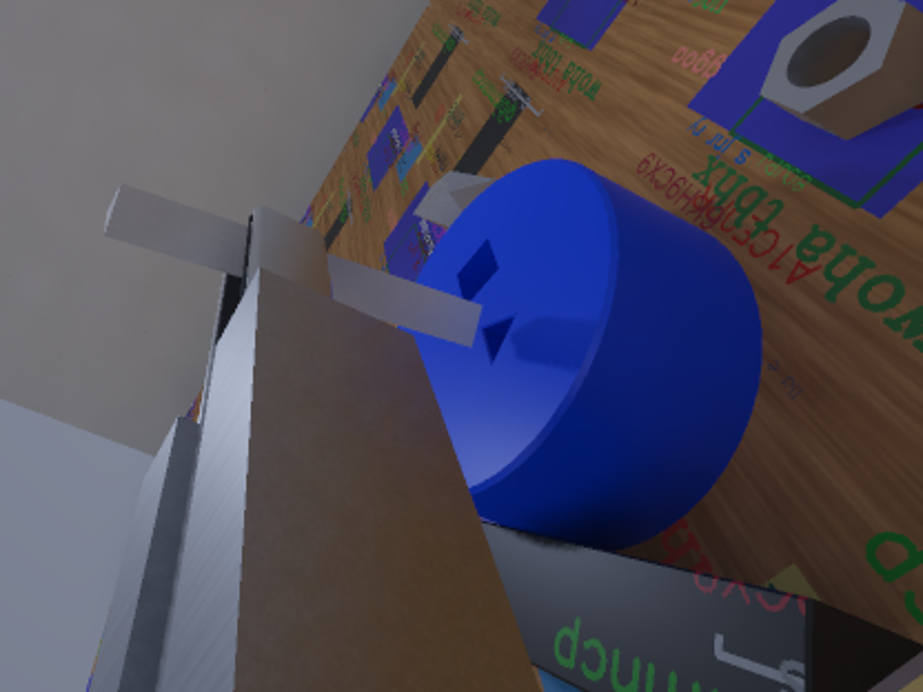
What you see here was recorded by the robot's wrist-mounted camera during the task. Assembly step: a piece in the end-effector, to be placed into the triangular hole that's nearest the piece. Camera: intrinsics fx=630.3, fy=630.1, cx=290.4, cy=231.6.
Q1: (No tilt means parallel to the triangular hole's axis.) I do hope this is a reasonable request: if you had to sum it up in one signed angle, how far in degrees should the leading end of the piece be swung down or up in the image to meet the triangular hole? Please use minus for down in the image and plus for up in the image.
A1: -5.8°

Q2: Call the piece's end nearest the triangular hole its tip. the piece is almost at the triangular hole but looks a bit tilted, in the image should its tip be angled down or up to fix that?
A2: its tip should be angled down.

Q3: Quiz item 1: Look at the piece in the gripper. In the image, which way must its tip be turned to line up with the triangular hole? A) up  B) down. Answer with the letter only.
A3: B

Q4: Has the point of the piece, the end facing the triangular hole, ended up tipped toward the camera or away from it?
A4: Away from it

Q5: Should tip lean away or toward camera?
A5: toward

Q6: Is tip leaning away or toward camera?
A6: away

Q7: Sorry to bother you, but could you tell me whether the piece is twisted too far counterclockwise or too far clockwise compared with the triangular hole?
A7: Counterclockwise
